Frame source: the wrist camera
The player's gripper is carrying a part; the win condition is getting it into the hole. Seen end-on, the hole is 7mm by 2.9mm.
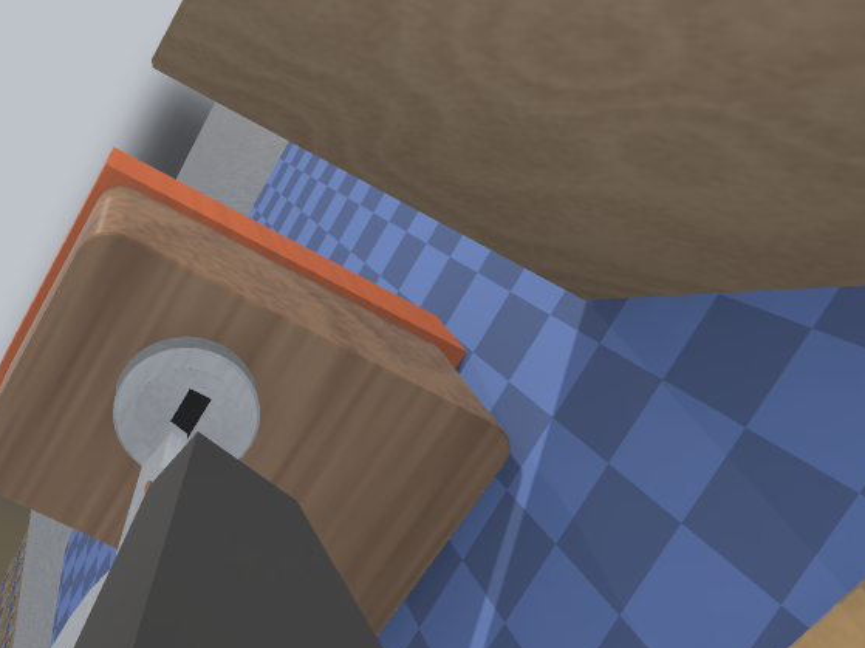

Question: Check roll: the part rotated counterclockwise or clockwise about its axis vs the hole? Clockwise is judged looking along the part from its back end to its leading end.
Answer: clockwise

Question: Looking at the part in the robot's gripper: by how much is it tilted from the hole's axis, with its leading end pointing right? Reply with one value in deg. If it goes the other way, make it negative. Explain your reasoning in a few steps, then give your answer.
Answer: Leading end at (173, 432)
10 mm back along its center line: (157, 495)
If it were straight, that would be at (173, 487)
The difference has a component of 16.1 px left
At about 9.72 px/mm, that's 16.1 / 9.72 = 1.7 mm
Its back end leans asin(1.7 / 10) = 10° that way, so its leading end points right
=> 10

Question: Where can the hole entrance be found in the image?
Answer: (186, 417)

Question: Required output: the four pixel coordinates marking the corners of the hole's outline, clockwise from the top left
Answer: (189, 388), (211, 399), (183, 445), (161, 435)

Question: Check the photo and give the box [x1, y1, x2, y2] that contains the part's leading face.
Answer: [160, 421, 186, 443]

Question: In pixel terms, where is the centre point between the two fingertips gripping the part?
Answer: (100, 618)

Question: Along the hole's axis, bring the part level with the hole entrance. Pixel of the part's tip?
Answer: (173, 425)
